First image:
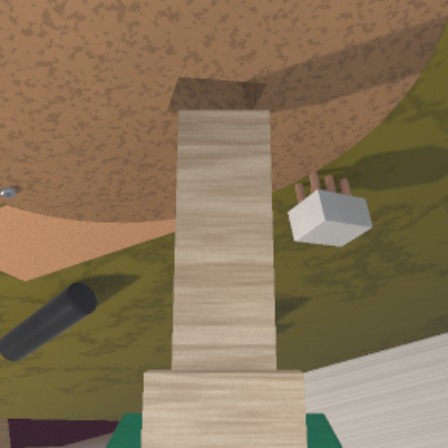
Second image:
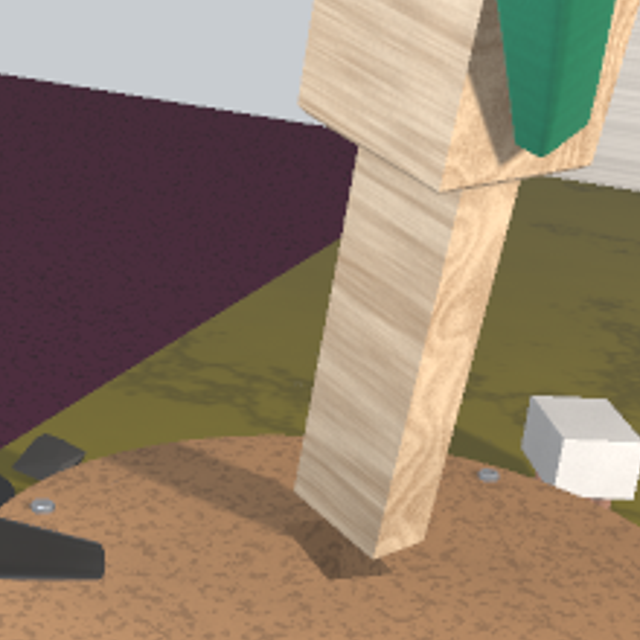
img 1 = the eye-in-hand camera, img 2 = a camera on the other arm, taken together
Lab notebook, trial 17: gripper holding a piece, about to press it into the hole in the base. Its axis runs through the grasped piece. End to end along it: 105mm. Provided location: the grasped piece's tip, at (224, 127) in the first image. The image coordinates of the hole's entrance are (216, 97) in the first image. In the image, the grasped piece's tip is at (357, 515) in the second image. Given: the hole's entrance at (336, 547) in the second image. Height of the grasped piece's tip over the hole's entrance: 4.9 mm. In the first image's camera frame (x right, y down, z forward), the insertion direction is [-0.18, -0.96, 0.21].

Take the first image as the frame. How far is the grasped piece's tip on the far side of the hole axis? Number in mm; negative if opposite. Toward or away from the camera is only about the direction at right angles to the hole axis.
5.9
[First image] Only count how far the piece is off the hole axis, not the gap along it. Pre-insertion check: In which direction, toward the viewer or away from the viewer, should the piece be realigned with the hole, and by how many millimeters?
Toward the viewer, 5.9 mm
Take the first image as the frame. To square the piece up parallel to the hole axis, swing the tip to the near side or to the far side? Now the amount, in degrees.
5.3° to the near side
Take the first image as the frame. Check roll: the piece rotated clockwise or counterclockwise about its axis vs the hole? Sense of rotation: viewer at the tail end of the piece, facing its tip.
Counterclockwise
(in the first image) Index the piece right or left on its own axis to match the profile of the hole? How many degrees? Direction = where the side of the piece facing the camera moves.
18.4° right
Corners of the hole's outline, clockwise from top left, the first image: (178, 76), (267, 83), (249, 116), (166, 111)
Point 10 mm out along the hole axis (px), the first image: (223, 131)
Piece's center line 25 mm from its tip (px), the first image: (224, 208)
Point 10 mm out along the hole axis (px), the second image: (342, 499)
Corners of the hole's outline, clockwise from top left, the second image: (281, 523), (343, 518), (394, 574), (328, 580)
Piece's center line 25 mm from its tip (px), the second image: (383, 402)
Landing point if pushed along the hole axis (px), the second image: (355, 539)
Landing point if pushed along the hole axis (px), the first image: (220, 111)
